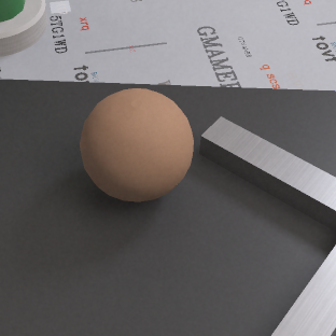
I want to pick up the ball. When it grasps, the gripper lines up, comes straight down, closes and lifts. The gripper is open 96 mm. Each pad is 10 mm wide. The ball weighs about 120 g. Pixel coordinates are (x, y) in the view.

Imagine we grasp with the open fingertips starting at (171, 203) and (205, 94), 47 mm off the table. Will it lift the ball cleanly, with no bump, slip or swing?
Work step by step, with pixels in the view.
Way in: clear.
The fingers overlap it by 11 mm from their tips.
They only catch its edge, so the first finger pushes it aside.
Answer: No
